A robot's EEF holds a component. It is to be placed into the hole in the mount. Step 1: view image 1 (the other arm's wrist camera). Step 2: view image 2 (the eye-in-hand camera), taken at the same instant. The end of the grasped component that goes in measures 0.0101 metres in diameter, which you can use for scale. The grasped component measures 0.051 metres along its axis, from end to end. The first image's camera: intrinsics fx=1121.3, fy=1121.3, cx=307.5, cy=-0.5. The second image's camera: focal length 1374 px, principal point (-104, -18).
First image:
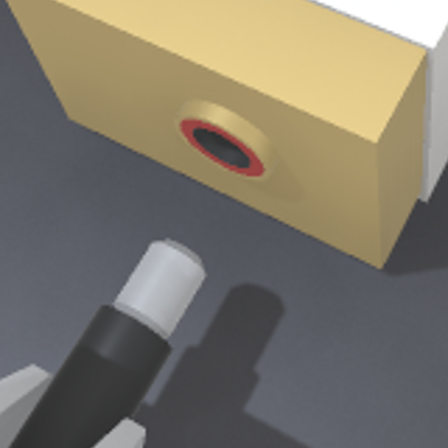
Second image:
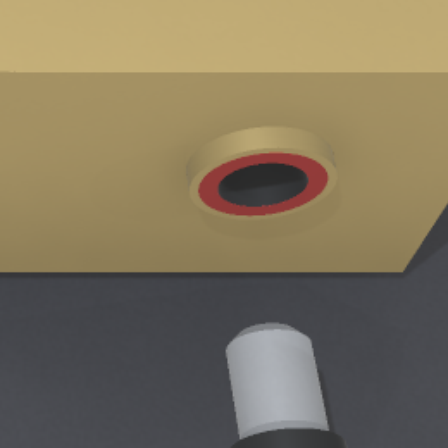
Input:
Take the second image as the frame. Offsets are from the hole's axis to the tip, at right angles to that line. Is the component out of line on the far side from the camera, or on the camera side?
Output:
On the far side from the camera, 9.8 mm.

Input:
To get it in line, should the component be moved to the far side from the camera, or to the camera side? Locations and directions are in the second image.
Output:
To the camera side, 9.8 mm.

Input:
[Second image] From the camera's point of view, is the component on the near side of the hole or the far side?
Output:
The far side.

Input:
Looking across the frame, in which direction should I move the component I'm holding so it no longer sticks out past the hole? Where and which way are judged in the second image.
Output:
To the right.

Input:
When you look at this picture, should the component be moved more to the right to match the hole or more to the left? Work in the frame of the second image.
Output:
right
